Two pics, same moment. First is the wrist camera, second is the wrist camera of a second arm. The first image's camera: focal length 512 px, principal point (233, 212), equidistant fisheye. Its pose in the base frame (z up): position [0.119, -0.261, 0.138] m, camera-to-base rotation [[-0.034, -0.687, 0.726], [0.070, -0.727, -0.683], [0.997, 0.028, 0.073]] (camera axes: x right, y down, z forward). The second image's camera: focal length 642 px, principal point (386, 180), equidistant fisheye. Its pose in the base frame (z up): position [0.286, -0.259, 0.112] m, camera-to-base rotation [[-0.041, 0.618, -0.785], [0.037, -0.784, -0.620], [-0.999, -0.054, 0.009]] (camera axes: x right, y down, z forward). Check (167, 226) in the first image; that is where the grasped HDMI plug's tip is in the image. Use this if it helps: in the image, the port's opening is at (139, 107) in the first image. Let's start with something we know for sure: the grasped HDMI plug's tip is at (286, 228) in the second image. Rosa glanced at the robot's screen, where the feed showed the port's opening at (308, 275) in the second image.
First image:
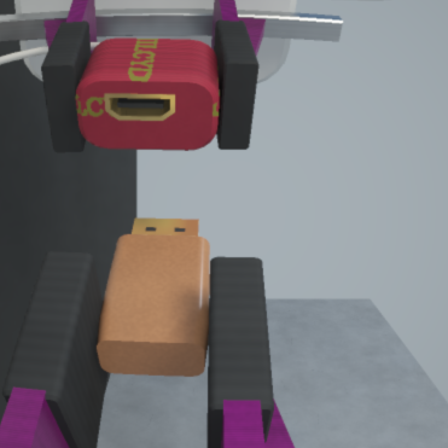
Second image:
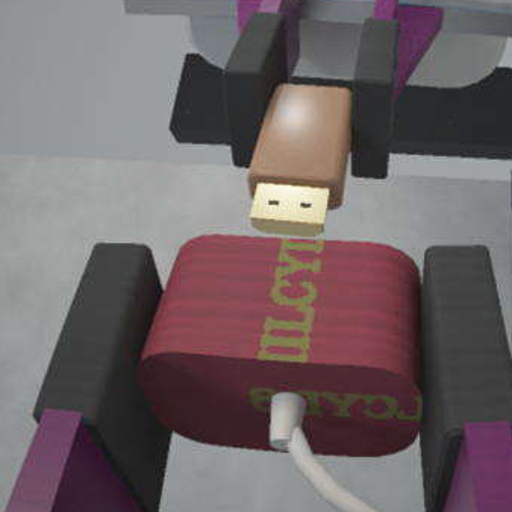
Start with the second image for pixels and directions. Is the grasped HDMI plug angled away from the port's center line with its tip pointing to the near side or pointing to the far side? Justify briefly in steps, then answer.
Tip at (286, 228)
30 mm back along its center line: (309, 122)
If it were straight, that would be at (306, 138)
The difference has a component of 16.9 px to the near side
At about 3.7 px/mm, that's 16.9 / 3.7 = 4.6 mm
Its tail end leans asin(4.6 / 30) = 9° that way, so its tip points to the far side
Answer: Far side

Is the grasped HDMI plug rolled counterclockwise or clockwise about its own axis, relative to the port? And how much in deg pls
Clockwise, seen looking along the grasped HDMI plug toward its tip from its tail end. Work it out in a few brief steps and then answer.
Across its tip, its midline runs from (250, 225) to (323, 232)
Matched to the port, that would run from (250, 226) to (323, 231)
So it's rolled about 2° counterclockwise
Answer: Counterclockwise, 2°

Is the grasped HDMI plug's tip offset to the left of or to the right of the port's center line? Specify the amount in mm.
Left, 4.8 mm

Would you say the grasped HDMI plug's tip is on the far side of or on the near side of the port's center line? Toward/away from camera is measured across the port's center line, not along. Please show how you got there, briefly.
The second image: tip at (286, 228), port at (308, 275)
The first image: tip at (167, 226), port at (139, 107)
Let g be the gap along the axis, d the offset away from the second image's camera, and s the offset to the right in the second image
s ≈ -4.8 mm
In the second image it looks 8.0 mm out along the axis: 0.74 g - 0.68 d - 0.02 s = 8.0
In the first image it looks 24.5 mm out along the axis: 0.53 g + 0.78 d + 0.32 s = 24.5
Solving: g = 25.5 mm, d = 16.1 mm
Answer: Far side

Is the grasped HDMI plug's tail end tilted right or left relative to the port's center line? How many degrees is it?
0°
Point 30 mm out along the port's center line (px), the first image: (125, 188)
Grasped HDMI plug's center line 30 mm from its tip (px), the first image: (154, 327)
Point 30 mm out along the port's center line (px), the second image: (328, 152)
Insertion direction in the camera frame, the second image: [-0.03, 0.62, -0.78]
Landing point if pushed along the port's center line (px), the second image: (265, 335)
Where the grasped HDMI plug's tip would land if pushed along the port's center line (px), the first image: (172, 156)

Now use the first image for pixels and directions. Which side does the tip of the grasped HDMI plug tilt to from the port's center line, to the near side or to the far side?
Far side

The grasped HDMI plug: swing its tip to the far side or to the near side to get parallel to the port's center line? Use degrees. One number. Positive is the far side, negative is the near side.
-8

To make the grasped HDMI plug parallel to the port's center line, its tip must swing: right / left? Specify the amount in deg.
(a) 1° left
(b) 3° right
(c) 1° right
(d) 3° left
d

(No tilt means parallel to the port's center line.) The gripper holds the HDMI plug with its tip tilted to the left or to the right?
The tip is tilted to the right.

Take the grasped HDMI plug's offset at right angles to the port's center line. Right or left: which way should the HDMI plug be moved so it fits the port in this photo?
left
